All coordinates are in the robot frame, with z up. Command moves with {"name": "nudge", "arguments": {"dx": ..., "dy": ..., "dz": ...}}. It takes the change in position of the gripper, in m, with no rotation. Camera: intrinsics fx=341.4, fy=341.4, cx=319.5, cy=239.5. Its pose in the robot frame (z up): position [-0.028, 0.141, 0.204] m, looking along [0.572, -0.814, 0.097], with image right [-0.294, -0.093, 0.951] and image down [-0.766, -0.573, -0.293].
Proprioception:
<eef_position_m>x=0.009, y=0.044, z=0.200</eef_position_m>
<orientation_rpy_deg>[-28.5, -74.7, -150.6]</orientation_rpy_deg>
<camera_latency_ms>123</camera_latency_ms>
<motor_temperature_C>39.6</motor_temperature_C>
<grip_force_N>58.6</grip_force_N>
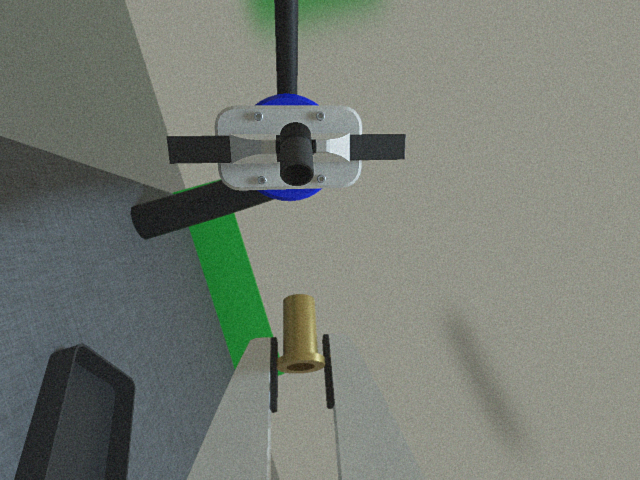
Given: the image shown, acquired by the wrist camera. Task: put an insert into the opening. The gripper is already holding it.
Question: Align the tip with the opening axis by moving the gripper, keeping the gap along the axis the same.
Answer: {"name": "nudge", "arguments": {"dx": 0.000, "dy": 0.008, "dz": 0.002}}
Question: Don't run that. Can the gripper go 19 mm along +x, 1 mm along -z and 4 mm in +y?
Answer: {"name": "nudge", "arguments": {"dx": 0.019, "dy": 0.004, "dz": -0.001}}
